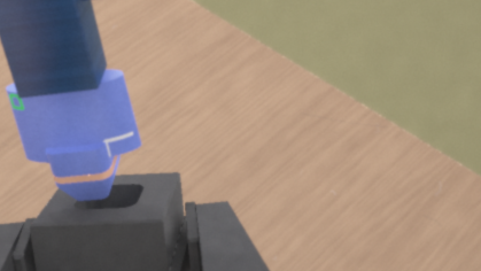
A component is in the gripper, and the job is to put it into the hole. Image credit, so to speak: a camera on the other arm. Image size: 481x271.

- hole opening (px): (109, 196)
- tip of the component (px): (94, 189)
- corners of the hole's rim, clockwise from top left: (86, 185), (146, 183), (135, 207), (70, 209)
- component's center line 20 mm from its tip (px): (66, 91)
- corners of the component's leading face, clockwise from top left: (81, 181), (113, 178), (107, 198), (74, 201)
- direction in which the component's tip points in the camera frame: [0.19, 0.86, 0.47]
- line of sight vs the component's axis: 56.9°
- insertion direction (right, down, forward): [0.10, 0.96, 0.25]
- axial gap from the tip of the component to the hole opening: 2.4 mm
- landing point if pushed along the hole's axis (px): (95, 202)
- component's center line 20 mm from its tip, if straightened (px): (80, 79)
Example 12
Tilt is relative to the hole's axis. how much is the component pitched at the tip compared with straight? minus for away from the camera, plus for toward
-13.2°
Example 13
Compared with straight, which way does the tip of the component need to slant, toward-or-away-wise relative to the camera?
Toward the camera
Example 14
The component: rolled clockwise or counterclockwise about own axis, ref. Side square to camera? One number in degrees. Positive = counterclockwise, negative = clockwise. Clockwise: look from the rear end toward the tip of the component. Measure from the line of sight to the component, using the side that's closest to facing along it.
-19.7
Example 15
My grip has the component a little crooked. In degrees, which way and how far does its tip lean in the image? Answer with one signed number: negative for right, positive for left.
-6.8°
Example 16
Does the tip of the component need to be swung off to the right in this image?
No.
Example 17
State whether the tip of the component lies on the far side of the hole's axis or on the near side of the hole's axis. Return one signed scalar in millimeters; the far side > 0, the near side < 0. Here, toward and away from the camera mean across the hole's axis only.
-2.1
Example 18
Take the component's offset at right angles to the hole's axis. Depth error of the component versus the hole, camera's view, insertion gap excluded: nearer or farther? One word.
nearer
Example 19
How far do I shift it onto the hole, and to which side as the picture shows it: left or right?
2.6 mm to the right
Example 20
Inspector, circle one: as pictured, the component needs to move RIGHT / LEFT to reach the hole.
Right
